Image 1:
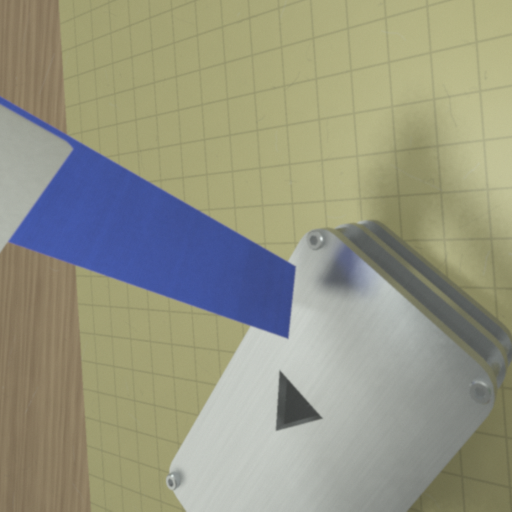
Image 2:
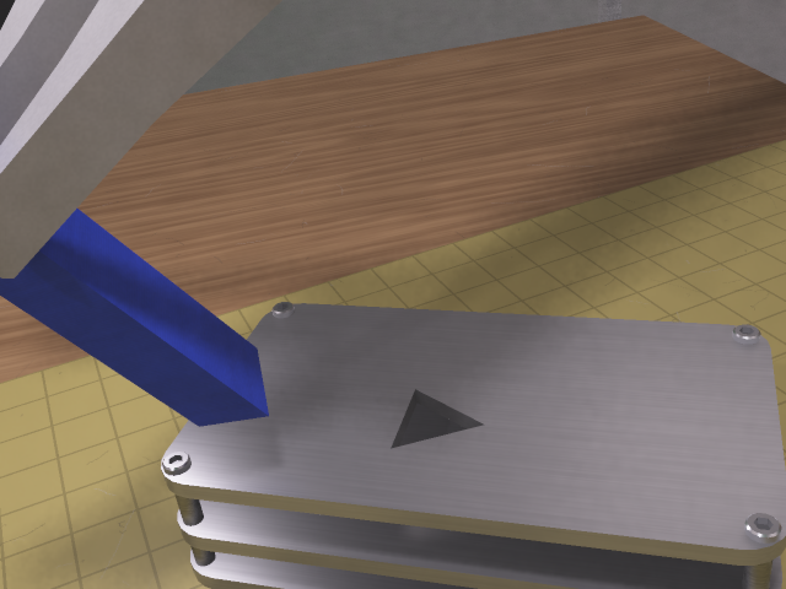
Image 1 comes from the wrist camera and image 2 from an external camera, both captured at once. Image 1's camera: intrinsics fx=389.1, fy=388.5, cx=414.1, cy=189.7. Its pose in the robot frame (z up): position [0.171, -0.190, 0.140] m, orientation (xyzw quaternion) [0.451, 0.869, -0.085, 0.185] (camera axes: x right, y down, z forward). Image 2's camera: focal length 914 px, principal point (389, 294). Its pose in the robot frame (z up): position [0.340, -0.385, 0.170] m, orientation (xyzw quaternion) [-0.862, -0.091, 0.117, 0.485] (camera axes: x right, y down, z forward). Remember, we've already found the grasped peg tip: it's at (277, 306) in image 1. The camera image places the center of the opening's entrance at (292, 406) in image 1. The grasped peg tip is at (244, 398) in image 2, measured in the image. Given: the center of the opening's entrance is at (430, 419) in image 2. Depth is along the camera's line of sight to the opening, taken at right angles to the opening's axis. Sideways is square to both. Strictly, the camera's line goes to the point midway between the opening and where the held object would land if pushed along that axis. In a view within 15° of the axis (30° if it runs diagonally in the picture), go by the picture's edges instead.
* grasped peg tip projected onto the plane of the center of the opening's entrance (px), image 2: (257, 450)
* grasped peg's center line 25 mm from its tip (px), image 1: (211, 278)
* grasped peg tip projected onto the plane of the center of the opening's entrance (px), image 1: (310, 293)

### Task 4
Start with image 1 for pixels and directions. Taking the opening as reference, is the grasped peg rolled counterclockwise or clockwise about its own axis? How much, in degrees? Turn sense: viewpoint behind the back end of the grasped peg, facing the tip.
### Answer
35° clockwise

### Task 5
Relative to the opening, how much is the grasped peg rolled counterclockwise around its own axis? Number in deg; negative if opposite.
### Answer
-35
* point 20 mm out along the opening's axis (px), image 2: (422, 350)

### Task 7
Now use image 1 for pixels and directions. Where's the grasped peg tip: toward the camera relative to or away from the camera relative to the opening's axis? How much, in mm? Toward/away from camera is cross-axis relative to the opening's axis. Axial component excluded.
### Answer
28.9 mm toward

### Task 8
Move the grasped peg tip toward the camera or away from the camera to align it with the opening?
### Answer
away
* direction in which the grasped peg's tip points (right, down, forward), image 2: [0.57, 0.55, 0.61]

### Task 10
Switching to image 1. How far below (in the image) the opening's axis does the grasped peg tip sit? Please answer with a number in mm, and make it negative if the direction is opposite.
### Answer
-29.4
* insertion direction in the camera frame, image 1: [0.40, -0.02, 0.92]

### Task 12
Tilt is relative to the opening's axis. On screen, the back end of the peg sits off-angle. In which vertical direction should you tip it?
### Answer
Down

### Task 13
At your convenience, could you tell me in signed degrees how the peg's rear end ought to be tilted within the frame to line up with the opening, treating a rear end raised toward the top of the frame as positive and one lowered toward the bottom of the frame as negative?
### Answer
-29°
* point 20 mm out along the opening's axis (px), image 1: (246, 441)
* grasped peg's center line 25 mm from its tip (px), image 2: (165, 341)

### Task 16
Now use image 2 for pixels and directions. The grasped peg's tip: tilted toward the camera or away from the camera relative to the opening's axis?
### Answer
away

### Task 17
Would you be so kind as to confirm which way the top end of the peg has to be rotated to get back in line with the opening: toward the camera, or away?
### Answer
Away
